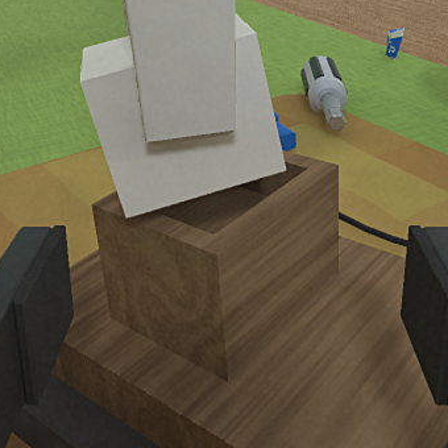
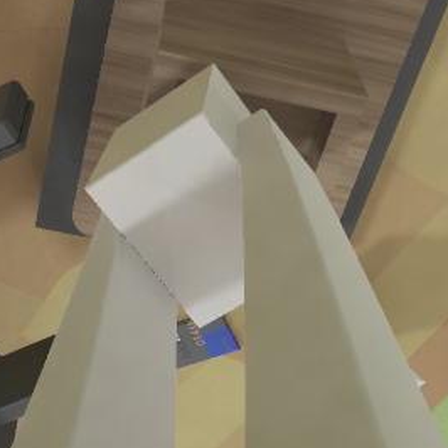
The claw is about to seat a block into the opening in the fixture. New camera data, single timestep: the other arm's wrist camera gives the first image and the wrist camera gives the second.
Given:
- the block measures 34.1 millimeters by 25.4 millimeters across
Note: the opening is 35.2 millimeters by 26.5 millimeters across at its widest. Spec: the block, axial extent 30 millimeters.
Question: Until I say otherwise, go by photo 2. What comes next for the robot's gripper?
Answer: Swing the block's back end 4° right and 9° away from the camera, pivoting on its leading end. Turn it 40° counterclockwise, as seen from its back end. Shift the block 6.7 mm right and 1.6 mm away from the camera. Then guide it straight in.
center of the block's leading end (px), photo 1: (198, 170)
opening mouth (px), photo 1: (219, 183)
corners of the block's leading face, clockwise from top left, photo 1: (122, 169), (258, 129), (286, 171), (126, 219)
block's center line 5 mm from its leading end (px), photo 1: (193, 150)
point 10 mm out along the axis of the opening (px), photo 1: (216, 145)
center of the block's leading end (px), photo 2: (211, 158)
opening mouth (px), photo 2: (242, 148)
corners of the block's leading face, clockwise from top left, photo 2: (116, 128), (213, 62), (306, 188), (210, 247)
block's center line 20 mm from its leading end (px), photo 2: (205, 199)
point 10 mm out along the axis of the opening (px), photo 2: (244, 172)
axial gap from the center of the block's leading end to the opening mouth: 6.6 mm
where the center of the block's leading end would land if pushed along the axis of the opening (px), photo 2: (211, 143)
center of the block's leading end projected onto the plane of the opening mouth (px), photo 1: (201, 196)
